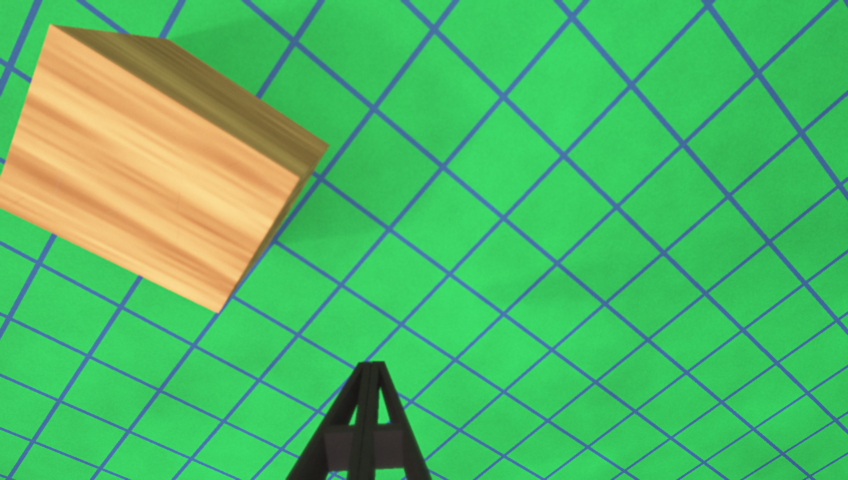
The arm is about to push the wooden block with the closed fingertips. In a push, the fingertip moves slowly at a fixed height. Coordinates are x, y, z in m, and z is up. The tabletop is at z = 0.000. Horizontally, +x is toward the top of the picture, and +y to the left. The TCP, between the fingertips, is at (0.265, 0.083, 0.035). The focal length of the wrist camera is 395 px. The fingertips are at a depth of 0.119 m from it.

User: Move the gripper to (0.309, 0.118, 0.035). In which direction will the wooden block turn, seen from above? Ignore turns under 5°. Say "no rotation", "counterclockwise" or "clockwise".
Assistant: no rotation
